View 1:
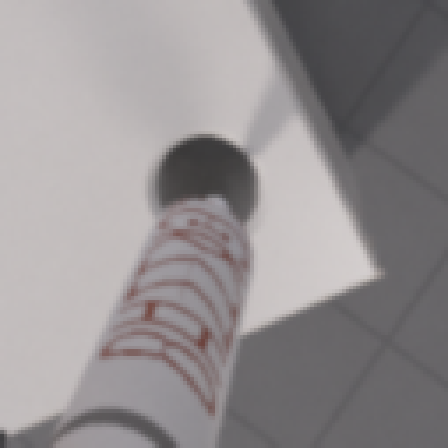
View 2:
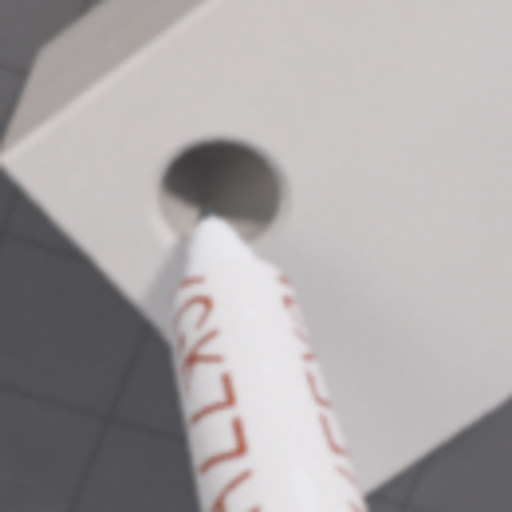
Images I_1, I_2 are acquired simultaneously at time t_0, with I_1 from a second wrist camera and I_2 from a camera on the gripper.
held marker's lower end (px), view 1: (219, 200)
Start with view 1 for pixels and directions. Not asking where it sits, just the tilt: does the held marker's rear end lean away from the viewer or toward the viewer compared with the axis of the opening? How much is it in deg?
toward, 6°
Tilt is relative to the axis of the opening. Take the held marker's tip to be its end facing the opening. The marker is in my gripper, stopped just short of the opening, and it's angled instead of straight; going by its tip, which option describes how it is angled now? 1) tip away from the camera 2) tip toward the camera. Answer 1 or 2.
1
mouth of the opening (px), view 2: (219, 201)
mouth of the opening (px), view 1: (207, 190)
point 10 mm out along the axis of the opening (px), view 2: (218, 230)
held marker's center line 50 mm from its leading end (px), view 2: (258, 415)
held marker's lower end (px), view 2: (205, 211)
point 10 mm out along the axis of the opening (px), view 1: (208, 215)
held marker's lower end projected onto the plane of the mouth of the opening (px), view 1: (218, 192)
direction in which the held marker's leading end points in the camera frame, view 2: [-0.23, -0.40, 0.89]
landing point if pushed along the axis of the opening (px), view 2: (206, 202)
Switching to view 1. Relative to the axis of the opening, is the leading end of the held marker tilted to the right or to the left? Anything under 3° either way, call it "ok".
right
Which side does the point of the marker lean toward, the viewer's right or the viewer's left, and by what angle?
The viewer's right, 8°
